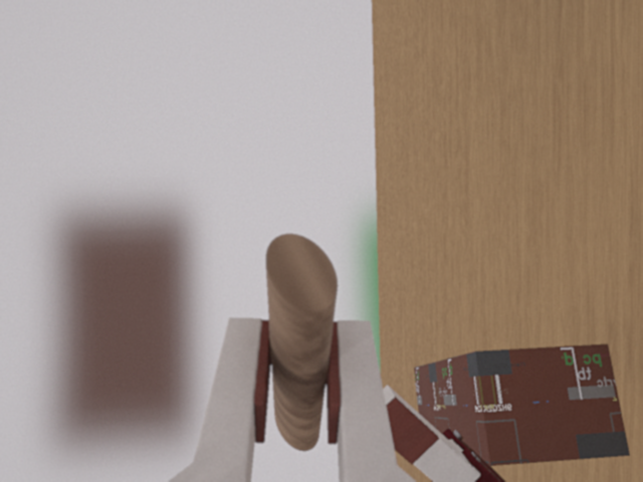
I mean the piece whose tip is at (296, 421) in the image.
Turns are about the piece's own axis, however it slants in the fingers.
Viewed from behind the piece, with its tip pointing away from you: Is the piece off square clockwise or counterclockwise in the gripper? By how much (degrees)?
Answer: counterclockwise, 26.7°
